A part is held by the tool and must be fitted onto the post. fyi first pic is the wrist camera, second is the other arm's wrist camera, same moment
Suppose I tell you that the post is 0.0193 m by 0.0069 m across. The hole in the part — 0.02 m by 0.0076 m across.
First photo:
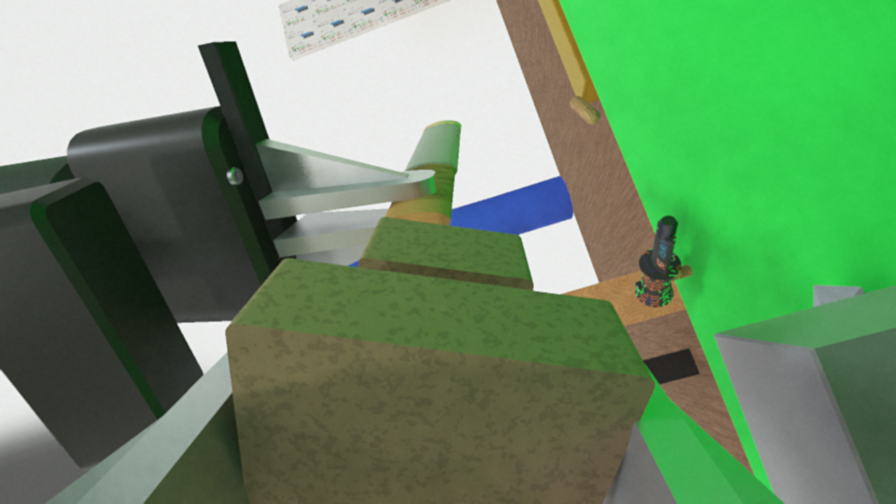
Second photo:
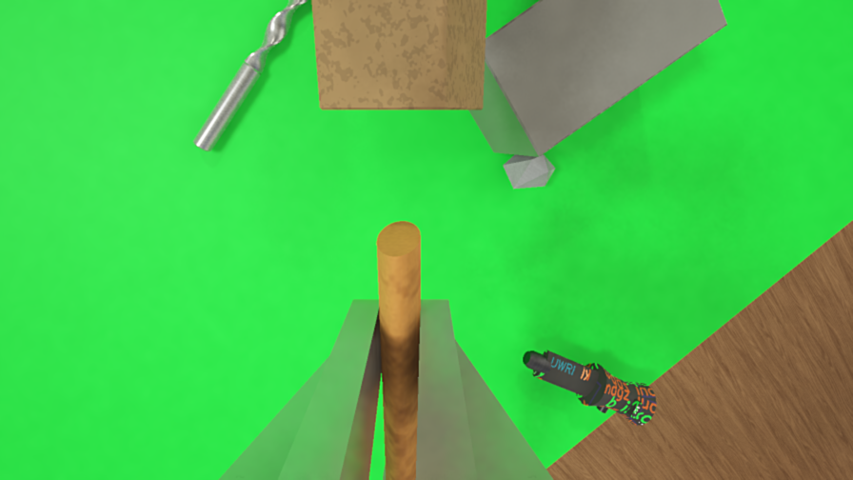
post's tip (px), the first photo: [414, 225]
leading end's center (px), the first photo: [445, 263]
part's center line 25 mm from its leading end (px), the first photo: [439, 331]
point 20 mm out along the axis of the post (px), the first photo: [404, 260]
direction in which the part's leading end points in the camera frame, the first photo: [0.04, -0.44, 0.90]
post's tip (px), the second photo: [399, 236]
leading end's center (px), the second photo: [414, 109]
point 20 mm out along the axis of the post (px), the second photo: [396, 105]
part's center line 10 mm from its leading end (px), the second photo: [413, 44]
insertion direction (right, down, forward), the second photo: [0.00, 0.95, 0.30]
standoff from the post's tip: 19.4 mm
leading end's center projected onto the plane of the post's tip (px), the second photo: [415, 222]
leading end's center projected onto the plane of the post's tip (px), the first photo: [449, 228]
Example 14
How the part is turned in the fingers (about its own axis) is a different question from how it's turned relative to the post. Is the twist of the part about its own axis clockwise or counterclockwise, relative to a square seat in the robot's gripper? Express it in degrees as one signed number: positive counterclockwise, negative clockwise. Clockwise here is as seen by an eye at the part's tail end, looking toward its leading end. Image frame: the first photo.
-7.6
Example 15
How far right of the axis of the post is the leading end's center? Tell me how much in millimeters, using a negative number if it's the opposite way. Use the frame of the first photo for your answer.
9.1
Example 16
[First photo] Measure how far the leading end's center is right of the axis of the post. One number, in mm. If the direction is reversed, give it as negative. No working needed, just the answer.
9.1
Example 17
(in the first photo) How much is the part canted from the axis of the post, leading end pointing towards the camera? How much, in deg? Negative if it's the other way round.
0.0
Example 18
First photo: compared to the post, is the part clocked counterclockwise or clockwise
clockwise
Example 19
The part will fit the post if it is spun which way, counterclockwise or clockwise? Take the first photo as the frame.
counterclockwise
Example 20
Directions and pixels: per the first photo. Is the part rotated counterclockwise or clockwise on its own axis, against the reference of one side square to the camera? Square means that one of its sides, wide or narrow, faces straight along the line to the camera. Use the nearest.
clockwise
